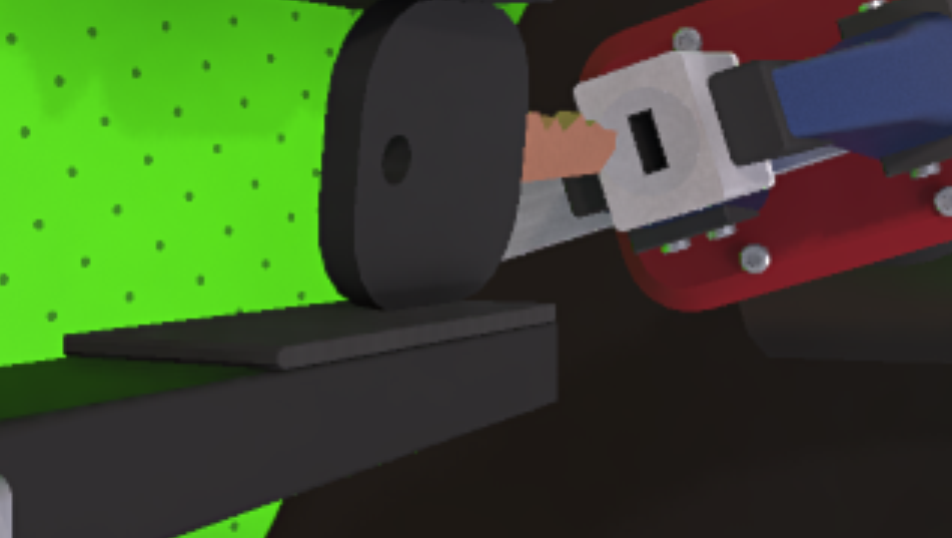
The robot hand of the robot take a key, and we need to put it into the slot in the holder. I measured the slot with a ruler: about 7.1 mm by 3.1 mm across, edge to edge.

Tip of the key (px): (605, 138)
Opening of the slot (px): (647, 141)
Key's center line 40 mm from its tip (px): (380, 156)
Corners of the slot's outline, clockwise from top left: (626, 116), (650, 108), (669, 167), (644, 175)
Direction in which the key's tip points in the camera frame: [0.45, -0.05, 0.89]
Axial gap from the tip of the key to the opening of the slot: 18.3 mm
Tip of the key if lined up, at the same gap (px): (590, 149)
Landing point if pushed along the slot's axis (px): (661, 131)

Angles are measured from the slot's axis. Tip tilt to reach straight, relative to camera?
6° away from the camera.

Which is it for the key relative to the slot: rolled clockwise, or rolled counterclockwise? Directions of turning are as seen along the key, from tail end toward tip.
Clockwise

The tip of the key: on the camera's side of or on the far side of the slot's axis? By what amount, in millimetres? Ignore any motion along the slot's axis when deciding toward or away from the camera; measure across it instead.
Camera's side, 1.8 mm
